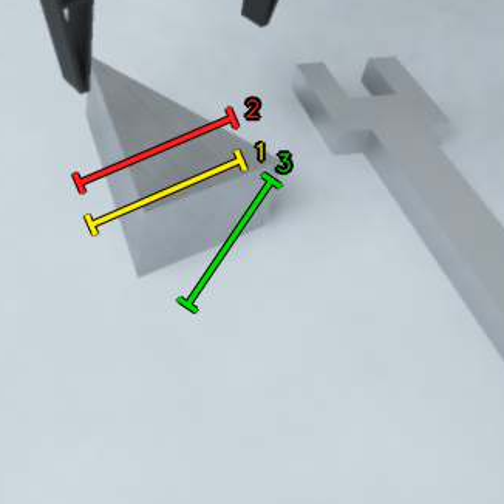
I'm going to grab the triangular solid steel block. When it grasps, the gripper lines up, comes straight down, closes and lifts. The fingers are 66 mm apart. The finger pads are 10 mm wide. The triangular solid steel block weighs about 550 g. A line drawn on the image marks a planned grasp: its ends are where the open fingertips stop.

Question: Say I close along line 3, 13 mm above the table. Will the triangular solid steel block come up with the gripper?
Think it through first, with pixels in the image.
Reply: Open fingertips: (187, 304) and (271, 180)
Way in: clear.
The fingers overlap it by 18 mm from their tips.
They meet a corner or a slope.
That's too steep for friction to hold.
Answer: No.
